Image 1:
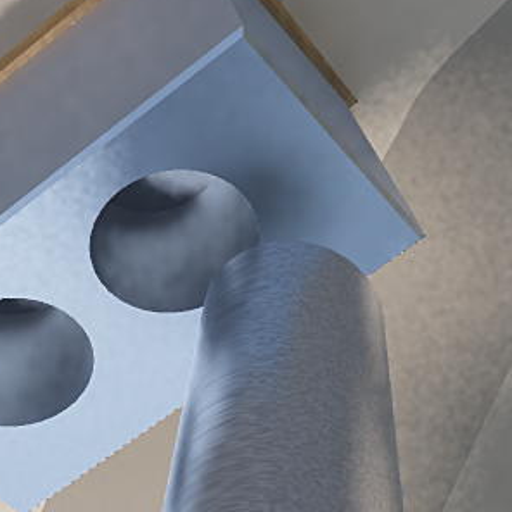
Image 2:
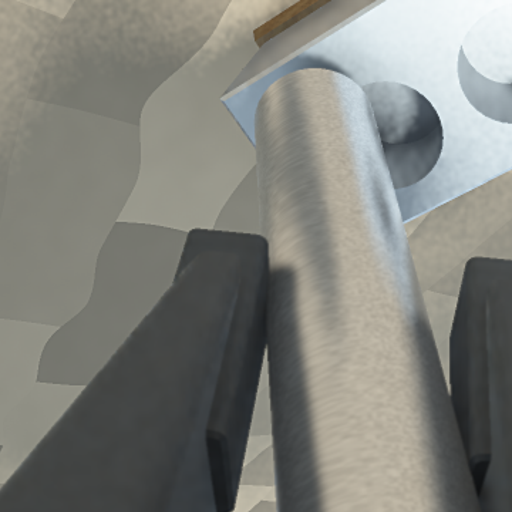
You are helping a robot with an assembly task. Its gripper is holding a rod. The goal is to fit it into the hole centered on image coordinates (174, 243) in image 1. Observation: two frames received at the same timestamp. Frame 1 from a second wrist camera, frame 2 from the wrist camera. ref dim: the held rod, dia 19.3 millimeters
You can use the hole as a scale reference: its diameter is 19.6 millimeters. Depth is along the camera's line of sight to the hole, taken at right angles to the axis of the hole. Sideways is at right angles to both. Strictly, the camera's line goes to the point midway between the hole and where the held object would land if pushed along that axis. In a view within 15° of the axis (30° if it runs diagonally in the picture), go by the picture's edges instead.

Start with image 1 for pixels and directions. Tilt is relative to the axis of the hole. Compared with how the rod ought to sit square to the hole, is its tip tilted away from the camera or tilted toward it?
Away from the camera

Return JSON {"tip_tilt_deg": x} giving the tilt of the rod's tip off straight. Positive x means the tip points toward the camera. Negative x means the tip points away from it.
{"tip_tilt_deg": -11.0}

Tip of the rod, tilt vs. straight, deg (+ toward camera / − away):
-11.0°

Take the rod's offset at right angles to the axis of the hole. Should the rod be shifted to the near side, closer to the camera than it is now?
Yes

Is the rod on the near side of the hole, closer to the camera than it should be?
No

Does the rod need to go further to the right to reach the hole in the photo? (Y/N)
N

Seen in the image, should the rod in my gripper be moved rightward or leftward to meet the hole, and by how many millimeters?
Leftward, 10.0 mm

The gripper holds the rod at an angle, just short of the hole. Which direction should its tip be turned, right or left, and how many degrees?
Left, 12.3 degrees
